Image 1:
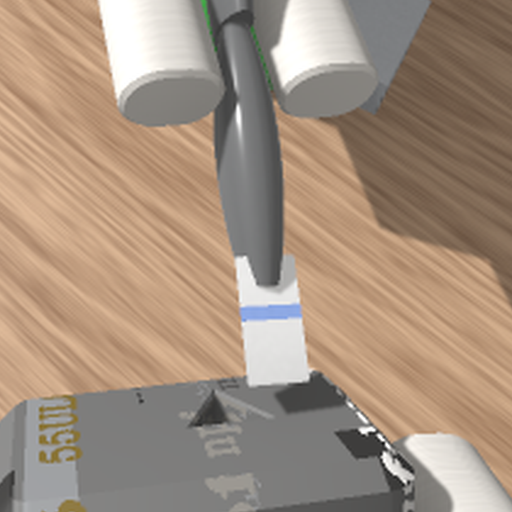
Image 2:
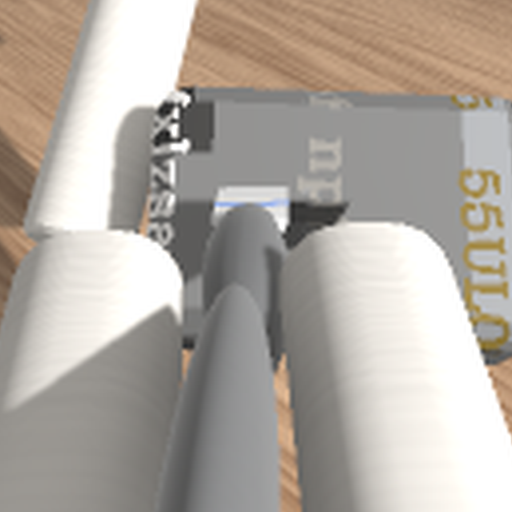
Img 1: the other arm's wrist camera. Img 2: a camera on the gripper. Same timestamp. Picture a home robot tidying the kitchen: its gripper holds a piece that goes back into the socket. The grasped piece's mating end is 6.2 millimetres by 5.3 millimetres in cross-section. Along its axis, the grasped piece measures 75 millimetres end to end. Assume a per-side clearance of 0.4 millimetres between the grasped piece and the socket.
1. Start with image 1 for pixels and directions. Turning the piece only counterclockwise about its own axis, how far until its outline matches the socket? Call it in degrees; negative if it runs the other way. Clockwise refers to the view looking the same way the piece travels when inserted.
-4

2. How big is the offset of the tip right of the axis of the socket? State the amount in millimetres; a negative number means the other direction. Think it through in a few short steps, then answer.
Tip at (272, 384), socket at (225, 410)
Gap along the axis ≈ 2.7 mm
Pushed straight in, it lands at (273, 410)
Its miss has a component of 47.5 px right
Scale that way ≈ 10.39 px/mm
Offset = 47.5 / 10.39 = 4.6 mm
So: 4.6

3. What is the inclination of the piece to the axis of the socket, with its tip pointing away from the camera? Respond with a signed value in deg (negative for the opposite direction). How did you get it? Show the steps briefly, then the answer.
If it were straight, the piece would be seen about 66° from end-on
It's seen about 90° from end-on
Its back end leans 90 - 66 = 24° away from the camera, so its tip points toward the camera
So: -24
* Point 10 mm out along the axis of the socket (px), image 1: (223, 311)
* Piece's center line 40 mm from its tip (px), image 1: (231, 11)
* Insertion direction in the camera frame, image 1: [0.03, 0.99, 0.14]
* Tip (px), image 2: (254, 206)
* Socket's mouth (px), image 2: (303, 227)
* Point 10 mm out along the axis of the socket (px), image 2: (309, 204)
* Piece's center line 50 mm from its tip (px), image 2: (227, 459)
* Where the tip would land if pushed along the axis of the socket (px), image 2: (254, 212)

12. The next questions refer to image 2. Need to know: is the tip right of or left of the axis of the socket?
Left
